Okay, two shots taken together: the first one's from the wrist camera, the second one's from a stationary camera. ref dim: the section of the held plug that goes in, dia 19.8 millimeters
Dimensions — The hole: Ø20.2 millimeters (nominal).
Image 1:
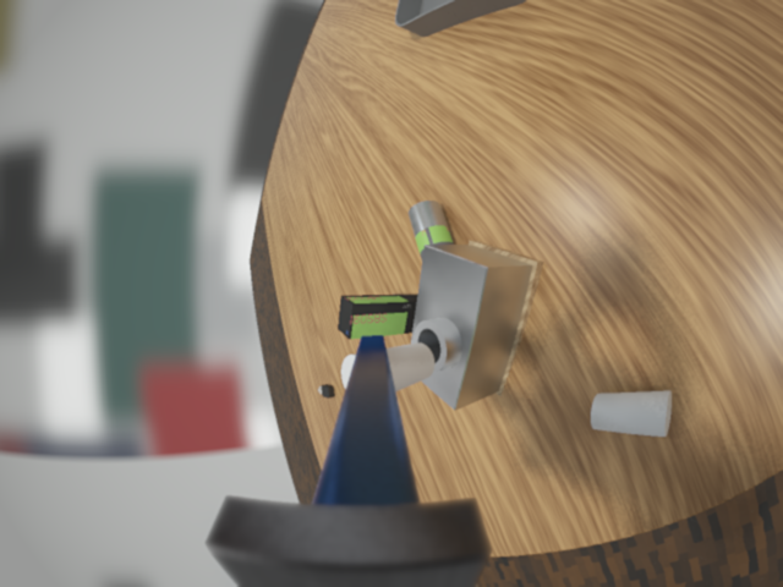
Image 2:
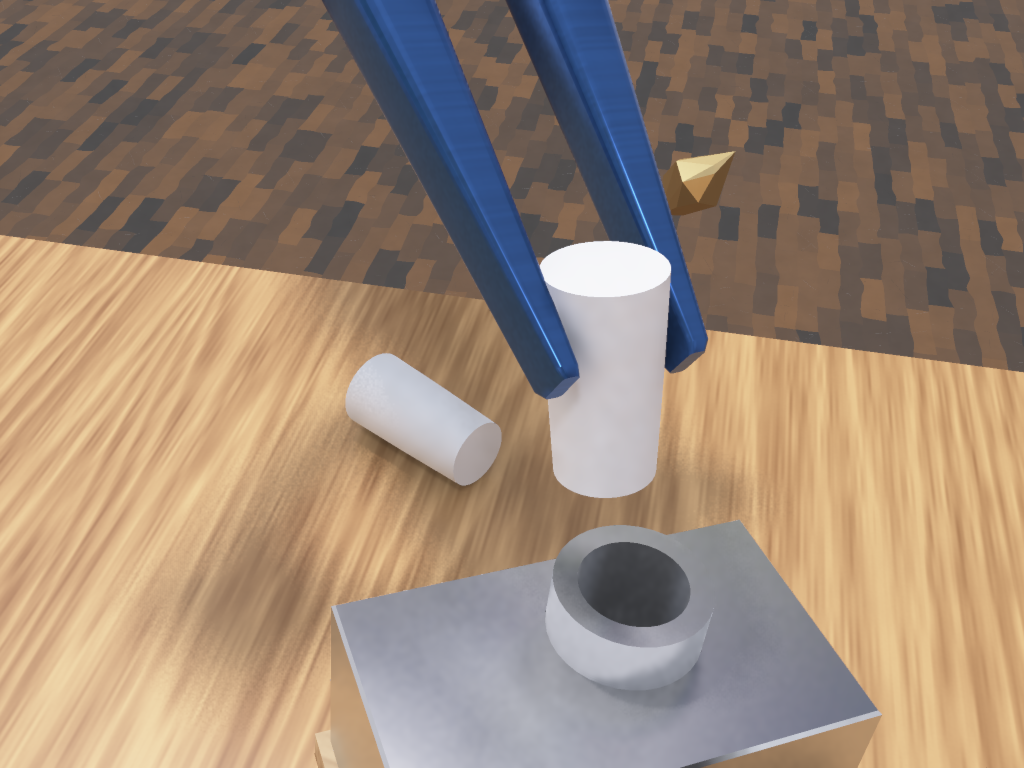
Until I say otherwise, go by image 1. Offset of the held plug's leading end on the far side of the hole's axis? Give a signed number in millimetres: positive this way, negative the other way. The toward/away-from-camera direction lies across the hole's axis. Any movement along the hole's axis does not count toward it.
-12.2
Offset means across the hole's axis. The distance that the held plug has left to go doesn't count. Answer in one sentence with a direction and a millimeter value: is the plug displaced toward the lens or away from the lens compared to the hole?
It is displaced 12.2 mm toward the lens.
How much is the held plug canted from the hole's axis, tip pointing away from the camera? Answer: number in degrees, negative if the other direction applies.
10
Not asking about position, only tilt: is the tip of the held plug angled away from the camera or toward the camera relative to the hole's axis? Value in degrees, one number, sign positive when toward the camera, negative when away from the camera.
-10
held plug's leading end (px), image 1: x=420, y=361
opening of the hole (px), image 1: x=428, y=346
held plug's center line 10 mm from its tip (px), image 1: x=405, y=365
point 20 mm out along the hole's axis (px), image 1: x=398, y=353
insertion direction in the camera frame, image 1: [0.86, -0.10, 0.50]
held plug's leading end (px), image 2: x=604, y=467
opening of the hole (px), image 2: x=633, y=582
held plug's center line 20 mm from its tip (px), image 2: x=604, y=369
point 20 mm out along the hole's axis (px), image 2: x=653, y=500
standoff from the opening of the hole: 16.2 mm
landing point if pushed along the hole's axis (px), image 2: x=591, y=533
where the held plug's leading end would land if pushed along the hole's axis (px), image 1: x=445, y=354
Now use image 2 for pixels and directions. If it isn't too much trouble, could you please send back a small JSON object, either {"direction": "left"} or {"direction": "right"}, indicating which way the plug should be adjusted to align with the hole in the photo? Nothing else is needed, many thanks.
{"direction": "right"}
